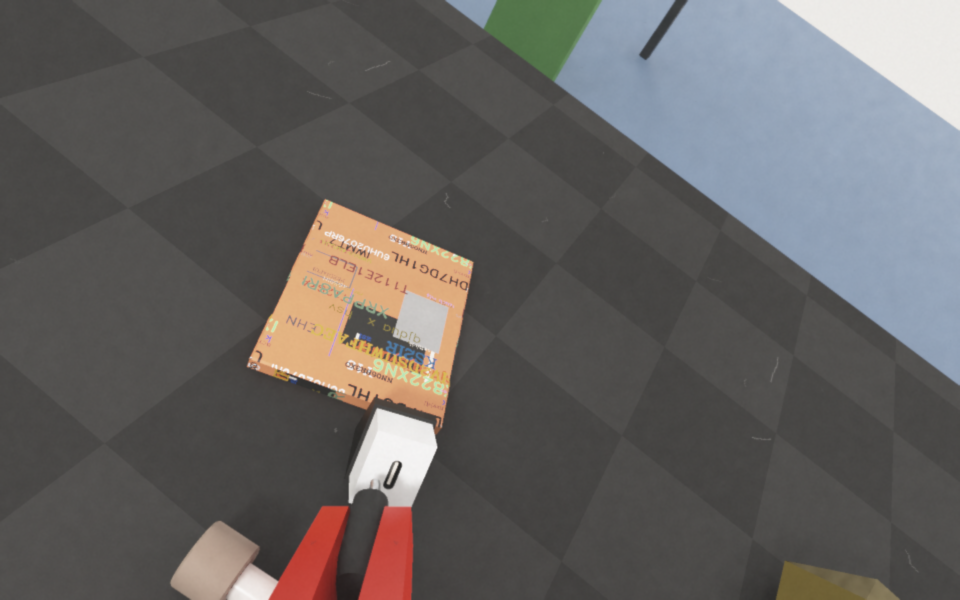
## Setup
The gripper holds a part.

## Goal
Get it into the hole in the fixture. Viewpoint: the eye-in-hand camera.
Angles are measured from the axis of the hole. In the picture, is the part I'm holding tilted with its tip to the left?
No
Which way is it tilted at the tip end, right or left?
right
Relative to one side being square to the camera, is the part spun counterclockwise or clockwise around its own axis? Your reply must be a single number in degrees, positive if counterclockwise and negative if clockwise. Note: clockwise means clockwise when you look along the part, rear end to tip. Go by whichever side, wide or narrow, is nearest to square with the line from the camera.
14
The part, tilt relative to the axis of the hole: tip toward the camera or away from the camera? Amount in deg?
toward, 4°
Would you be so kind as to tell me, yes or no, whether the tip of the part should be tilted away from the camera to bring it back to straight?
Yes
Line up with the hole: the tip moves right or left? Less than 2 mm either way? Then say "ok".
right
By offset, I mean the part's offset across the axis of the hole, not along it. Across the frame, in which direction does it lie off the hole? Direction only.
left
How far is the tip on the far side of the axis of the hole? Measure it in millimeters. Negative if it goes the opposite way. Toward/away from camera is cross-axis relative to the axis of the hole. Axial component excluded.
1.8
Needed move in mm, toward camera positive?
1.8 mm
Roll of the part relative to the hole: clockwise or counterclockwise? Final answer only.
counterclockwise
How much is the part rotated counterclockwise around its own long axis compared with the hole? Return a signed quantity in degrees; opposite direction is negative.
23
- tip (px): (376, 491)
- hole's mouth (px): (392, 475)
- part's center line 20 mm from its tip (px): (363, 547)
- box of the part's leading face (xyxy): [370, 477, 381, 504]
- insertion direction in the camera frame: [-0.17, -0.30, 0.94]
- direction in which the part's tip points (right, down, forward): [0.00, -0.37, 0.93]
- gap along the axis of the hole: 3.8 mm
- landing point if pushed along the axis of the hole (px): (375, 482)
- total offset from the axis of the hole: 4.8 mm
